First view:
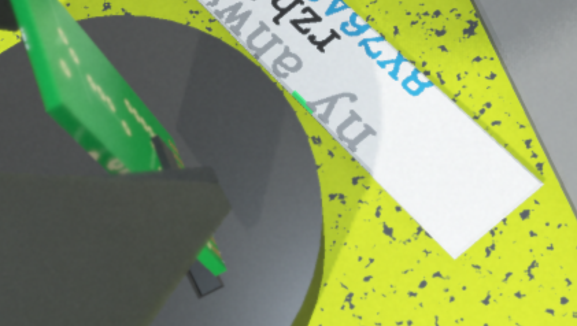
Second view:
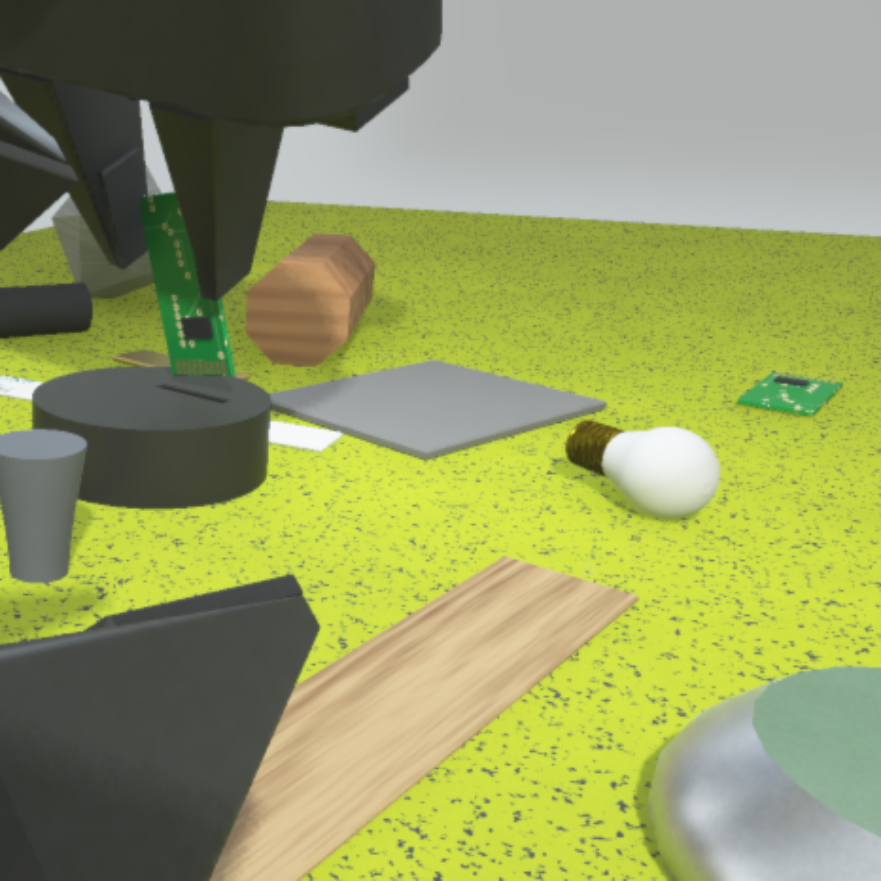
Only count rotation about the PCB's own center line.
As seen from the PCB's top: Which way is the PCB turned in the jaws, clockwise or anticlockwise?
Clockwise

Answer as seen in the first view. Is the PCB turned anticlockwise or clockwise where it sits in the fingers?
Clockwise
